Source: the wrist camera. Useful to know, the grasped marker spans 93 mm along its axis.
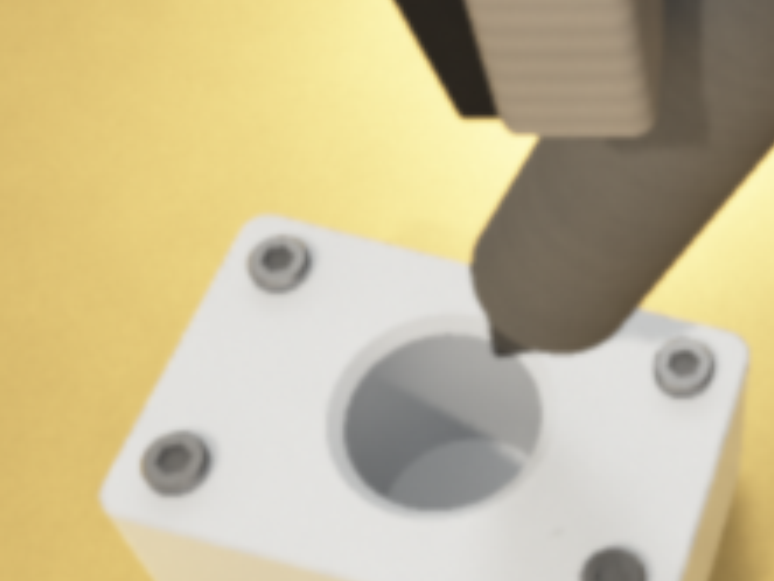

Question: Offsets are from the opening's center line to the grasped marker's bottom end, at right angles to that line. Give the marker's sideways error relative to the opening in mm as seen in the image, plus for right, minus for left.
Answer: +6.1 mm

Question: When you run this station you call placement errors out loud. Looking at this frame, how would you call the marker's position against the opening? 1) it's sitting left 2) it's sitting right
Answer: 2

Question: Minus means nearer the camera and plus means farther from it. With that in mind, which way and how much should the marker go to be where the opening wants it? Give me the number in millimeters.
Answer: -3.9 mm

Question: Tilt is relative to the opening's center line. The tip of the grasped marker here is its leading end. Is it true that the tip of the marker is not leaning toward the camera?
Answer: Yes

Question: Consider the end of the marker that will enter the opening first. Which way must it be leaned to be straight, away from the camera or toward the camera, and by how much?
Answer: Toward the camera, 11°

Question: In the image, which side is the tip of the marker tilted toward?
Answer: Left

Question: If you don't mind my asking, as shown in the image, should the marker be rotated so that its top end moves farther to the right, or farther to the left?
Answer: Its top end should move 18° farther to the left.
